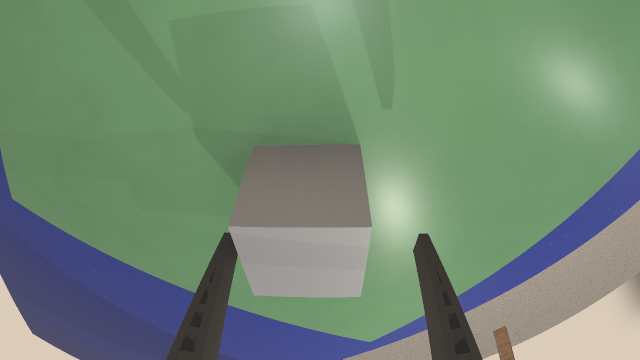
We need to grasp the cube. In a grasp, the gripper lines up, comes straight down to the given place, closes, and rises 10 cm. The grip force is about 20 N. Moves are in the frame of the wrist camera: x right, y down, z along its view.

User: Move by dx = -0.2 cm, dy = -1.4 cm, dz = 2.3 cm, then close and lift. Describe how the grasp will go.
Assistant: It's held firmly, and lifts cleanly.

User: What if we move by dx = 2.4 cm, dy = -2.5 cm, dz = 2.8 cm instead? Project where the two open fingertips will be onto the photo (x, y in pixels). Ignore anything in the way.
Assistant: [294, 185] and [442, 186]
